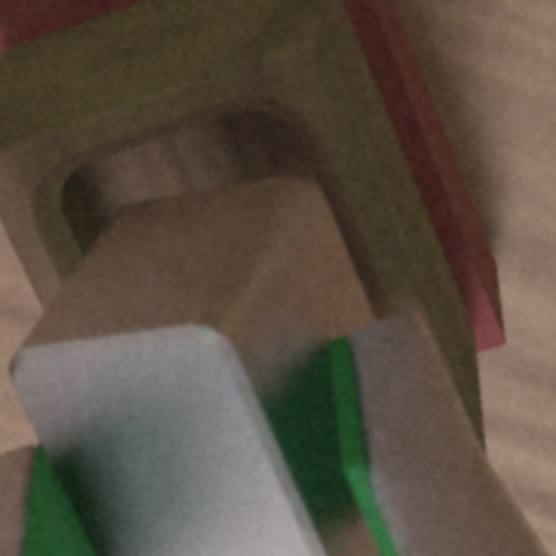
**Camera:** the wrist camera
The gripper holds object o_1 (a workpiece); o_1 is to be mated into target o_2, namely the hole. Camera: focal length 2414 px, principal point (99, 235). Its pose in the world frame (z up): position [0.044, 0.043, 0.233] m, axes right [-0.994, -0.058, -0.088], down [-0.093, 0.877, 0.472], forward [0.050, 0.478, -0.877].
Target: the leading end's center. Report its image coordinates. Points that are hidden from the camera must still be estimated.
(278, 347)
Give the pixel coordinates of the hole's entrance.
(233, 313)
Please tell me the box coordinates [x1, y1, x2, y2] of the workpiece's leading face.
[115, 175, 439, 502]
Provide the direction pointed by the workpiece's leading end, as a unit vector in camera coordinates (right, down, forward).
[0.38, -0.53, 0.76]
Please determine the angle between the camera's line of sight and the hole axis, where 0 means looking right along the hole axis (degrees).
30 deg
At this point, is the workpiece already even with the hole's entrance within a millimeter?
No
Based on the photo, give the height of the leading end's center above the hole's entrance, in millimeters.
9 mm
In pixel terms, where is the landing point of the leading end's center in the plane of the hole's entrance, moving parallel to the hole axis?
(280, 290)
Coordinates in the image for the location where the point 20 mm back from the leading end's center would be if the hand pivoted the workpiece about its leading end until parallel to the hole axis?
(271, 492)
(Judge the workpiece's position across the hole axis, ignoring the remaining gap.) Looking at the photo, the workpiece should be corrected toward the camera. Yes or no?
No
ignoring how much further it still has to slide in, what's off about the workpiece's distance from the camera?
it's too close
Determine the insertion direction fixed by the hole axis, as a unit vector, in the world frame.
[0.00, 0.00, -1.00]
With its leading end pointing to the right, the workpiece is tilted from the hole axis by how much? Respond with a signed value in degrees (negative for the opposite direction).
17
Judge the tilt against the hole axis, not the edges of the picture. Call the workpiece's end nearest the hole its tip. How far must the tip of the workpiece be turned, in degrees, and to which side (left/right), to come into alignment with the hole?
17 degrees, left
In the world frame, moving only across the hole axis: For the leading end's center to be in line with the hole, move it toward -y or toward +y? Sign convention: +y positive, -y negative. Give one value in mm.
3
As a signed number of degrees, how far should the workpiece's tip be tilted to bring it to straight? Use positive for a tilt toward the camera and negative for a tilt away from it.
-7°
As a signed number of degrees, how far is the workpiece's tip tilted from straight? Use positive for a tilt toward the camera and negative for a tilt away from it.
+7°
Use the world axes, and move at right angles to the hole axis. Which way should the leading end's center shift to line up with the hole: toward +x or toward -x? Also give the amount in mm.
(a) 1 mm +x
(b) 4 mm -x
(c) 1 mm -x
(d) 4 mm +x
d
